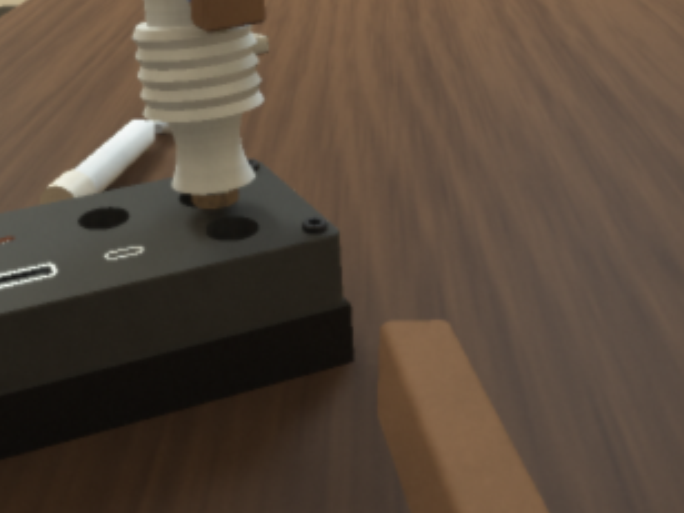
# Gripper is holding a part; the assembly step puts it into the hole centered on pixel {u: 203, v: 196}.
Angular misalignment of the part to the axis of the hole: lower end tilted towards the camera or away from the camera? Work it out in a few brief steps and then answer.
If it were straight, the part would be seen about 66° from end-on
It's seen about 72° from end-on
Its top leans 72 - 66 = 6° away from the camera, so its lower end points towards the camera
Final answer: Towards
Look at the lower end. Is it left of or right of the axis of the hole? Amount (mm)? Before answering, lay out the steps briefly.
Lower end at [216, 201], hole at [203, 196]
Gap along the axis ≈ 2.4 mm
Pushed straight in, it lands at [216, 209]
Its miss has a component of 12.1 px right
Scale that way ≈ 3.62 px/mm
Offset = 12.1 / 3.62 = 3.3 mm
Final answer: Right, 3.3 mm
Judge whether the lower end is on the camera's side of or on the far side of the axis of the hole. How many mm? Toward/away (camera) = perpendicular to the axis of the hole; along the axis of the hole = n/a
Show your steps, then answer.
Lower end at [216, 201], hole at [203, 196]
Gap along the axis ≈ 2.4 mm
Pushed straight in, it lands at [216, 209]
Its miss has a component of 13.6 px towards the camera
Scale that way ≈ 1.53 px/mm
Offset = 13.6 / 1.53 = 8.9 mm
Final answer: Camera's side, 8.9 mm
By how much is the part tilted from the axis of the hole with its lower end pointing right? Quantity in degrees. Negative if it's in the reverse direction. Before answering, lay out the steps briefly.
Lower end at [216, 201]
50 mm back along its center line: [191, 19]
If it were straight, that would be at [200, 22]
The difference has a component of 8.3 px left
At about 3.82 px/mm, that's 8.3 / 3.82 = 2.2 mm
Its top leans asin(2.2 / 50) = 3° that way, so its lower end points right
Final answer: 3
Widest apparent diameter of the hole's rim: 50 px
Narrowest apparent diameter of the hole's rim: 21 px
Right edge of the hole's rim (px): [228, 194]
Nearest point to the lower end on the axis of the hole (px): [202, 188]
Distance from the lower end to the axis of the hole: 9.5 mm
